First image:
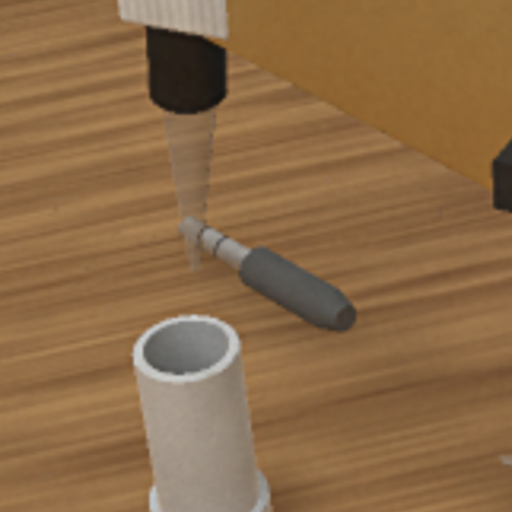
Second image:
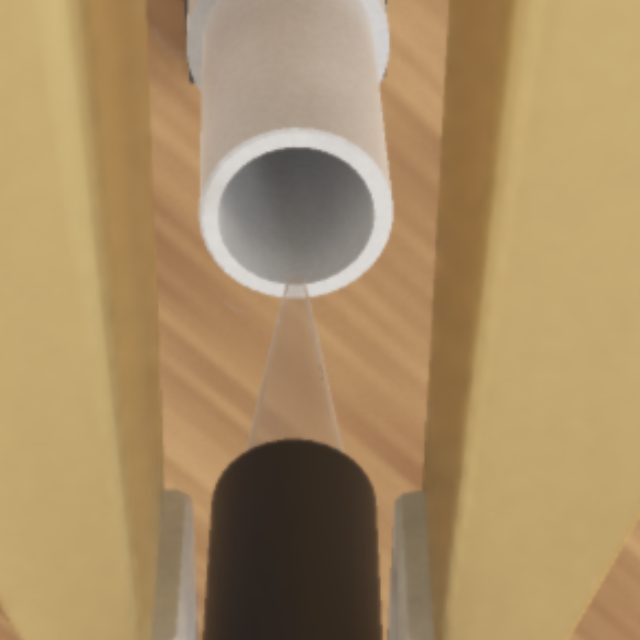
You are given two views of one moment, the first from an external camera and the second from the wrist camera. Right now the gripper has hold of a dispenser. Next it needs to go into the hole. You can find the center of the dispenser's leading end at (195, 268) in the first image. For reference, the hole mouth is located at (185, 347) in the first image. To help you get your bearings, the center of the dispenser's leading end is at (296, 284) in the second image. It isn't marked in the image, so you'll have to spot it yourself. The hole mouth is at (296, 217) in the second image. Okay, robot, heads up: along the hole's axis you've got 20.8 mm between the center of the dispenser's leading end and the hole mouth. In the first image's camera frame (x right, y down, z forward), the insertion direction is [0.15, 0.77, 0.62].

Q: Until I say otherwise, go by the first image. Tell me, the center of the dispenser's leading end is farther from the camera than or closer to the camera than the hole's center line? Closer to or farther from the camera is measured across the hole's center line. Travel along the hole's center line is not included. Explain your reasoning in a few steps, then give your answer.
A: The first image: tip at (195, 268), hole at (185, 347)
The second image: tip at (296, 284), hole at (296, 217)
Let g be the gap along the axis, d the offset away from the first image's camera, and s the offset to the right in the first image
s ≈ 4.2 mm
In the first image it looks 15.2 mm out along the axis: 0.79 g + 0.61 d = 15.2
In the second image it looks -0.4 mm across the axis (right is positive): -0.84 d - 0.54 s = -0.4
Solving: g = 21.0 mm, d = -2.2 mm
=> closer

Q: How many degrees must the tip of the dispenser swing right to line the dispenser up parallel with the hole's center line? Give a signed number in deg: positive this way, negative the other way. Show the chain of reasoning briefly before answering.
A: Tip at (195, 268)
50 mm back along its center line: (186, 50)
If it were straight, that would be at (163, 49)
The difference has a component of 23.4 px right
At about 5.44 px/mm, that's 23.4 / 5.44 = 4.3 mm
Its rear end leans asin(4.3 / 50) = 5° that way, so its tip points left
=> 5

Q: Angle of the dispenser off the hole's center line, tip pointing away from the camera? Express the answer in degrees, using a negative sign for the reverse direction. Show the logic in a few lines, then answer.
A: Tip at (195, 268)
50 mm back along its center line: (186, 50)
If it were straight, that would be at (163, 49)
The difference has a component of 3.2 px closer to the camera
At about 2.71 px/mm, that's 3.2 / 2.71 = 1.2 mm
Its rear end leans asin(1.2 / 50) = 1° that way, so its tip points farther from the camera
=> 1
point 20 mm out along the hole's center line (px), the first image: (173, 268)
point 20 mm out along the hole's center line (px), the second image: (301, 318)
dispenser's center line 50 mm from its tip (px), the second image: (293, 568)
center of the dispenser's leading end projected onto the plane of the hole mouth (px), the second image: (291, 181)
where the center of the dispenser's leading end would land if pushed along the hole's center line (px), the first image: (207, 350)

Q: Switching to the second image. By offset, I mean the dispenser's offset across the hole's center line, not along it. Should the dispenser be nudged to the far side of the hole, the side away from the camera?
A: Yes

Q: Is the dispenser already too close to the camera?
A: Yes
